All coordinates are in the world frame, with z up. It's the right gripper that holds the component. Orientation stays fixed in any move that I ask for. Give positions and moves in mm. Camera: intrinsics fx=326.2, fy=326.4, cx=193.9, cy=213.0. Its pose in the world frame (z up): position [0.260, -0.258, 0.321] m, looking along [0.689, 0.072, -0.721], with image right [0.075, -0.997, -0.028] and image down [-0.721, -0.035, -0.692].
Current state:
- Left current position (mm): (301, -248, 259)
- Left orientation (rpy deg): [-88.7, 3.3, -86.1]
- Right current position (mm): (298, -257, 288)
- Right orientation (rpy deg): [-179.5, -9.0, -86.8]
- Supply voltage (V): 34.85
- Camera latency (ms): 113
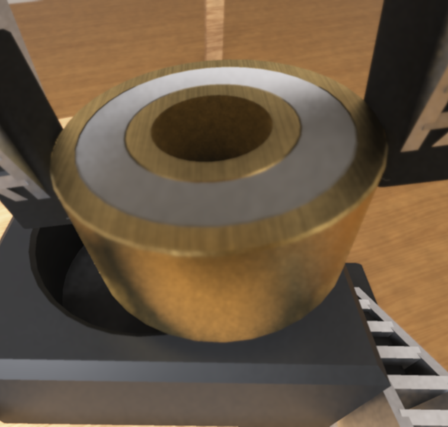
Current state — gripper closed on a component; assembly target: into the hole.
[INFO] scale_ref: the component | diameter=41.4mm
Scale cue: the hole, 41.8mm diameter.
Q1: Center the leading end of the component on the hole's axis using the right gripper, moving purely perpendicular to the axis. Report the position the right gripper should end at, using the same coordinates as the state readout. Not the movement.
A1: (300, -245, 289)
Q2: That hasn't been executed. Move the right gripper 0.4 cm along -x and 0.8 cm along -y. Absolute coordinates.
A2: (294, -265, 288)
